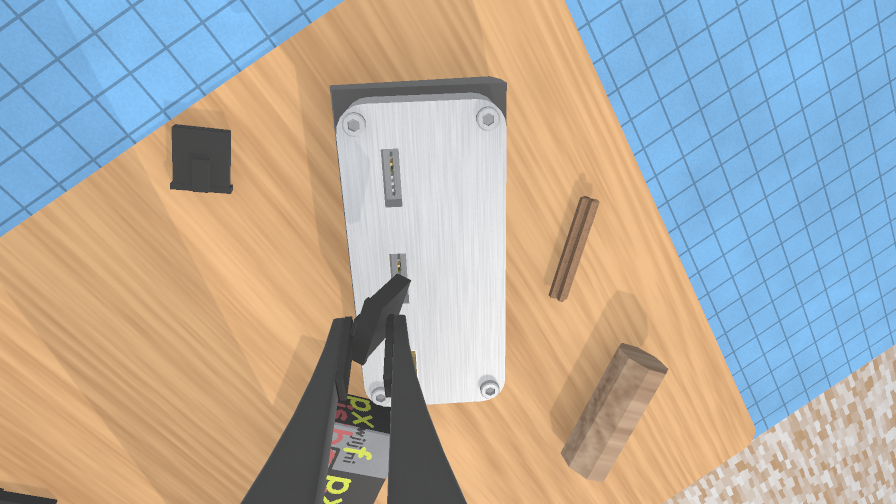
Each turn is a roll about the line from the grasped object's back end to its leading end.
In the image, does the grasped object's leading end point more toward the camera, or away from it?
Away
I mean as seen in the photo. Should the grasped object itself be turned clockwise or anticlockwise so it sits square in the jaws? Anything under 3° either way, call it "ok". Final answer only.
Anticlockwise
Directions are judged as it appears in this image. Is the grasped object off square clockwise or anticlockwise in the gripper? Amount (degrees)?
Clockwise, 22°
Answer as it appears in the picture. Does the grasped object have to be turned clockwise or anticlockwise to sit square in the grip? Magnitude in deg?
Anticlockwise, 22°
